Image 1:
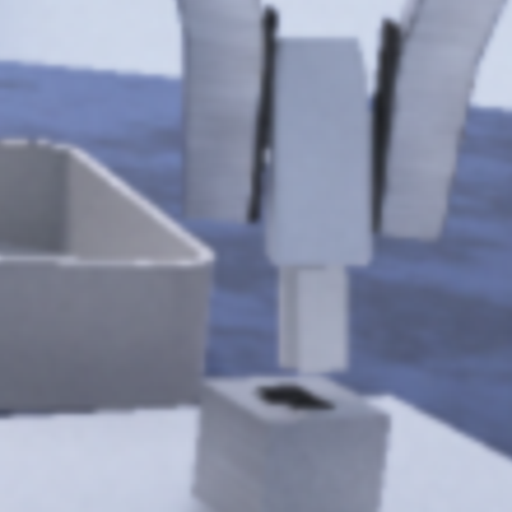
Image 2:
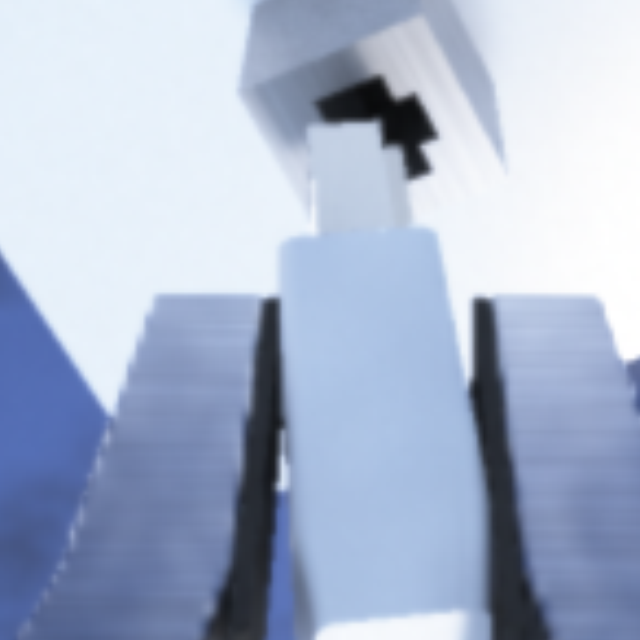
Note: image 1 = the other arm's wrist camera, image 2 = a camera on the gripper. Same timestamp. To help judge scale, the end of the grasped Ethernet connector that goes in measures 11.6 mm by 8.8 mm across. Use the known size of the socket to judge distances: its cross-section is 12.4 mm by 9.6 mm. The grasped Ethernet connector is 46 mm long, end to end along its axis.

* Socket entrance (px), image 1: (295, 397)
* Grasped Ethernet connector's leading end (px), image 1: (319, 366)
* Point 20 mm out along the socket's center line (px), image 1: (310, 261)
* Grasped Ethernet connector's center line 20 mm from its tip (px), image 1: (317, 226)
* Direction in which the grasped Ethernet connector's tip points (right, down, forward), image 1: [0.01, 0.99, 0.14]
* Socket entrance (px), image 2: (374, 137)
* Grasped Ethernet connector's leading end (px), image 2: (342, 169)
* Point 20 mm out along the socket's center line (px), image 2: (374, 274)
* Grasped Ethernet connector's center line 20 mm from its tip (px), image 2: (363, 344)
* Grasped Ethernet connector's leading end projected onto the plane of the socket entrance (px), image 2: (344, 140)
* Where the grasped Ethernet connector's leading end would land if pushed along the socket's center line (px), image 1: (316, 398)

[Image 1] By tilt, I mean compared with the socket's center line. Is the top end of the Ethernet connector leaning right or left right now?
Left

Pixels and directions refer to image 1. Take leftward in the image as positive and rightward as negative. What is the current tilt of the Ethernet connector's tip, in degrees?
-7°

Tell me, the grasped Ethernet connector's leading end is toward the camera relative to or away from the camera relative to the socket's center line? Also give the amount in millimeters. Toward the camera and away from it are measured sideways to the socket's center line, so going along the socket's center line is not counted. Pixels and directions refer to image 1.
Away, 0.7 mm

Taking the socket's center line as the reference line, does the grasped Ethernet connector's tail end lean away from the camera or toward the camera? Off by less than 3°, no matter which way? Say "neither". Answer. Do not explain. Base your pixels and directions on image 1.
Away

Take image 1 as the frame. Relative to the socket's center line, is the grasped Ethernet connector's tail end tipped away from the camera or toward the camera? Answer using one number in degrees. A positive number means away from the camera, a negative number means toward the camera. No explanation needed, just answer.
8

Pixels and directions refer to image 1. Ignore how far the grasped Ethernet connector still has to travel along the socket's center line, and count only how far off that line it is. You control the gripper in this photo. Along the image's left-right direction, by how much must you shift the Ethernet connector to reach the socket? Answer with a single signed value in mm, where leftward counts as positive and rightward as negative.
+2.9 mm

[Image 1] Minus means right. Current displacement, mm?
-2.9 mm

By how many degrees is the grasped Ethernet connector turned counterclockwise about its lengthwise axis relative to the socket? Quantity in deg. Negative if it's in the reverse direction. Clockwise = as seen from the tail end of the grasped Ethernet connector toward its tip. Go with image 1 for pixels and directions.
-26

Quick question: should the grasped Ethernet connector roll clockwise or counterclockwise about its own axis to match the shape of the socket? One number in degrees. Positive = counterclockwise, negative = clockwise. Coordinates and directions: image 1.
26
